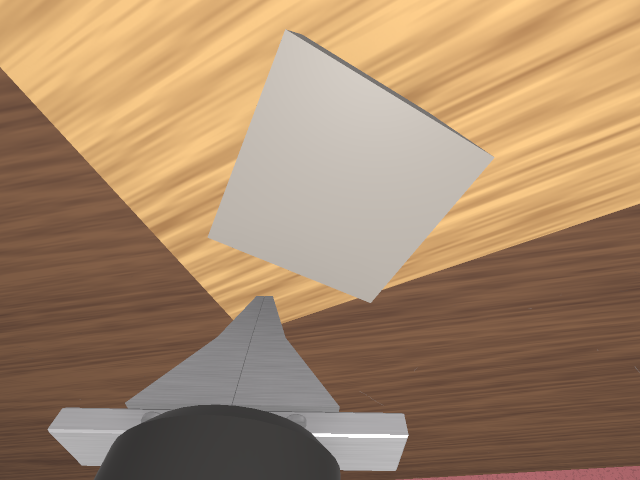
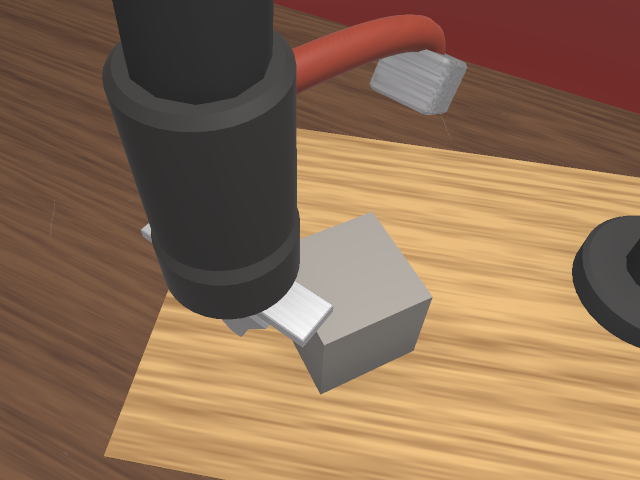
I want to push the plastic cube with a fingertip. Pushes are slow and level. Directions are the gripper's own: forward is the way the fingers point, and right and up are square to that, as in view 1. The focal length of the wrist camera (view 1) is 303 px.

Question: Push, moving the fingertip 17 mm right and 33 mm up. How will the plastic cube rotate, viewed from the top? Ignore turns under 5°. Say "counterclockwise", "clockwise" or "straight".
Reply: straight

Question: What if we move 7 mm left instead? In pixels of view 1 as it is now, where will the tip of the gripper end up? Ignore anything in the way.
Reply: [248, 303]

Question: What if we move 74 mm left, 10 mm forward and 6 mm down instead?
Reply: [105, 295]

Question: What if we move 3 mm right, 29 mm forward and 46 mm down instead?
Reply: [287, 325]
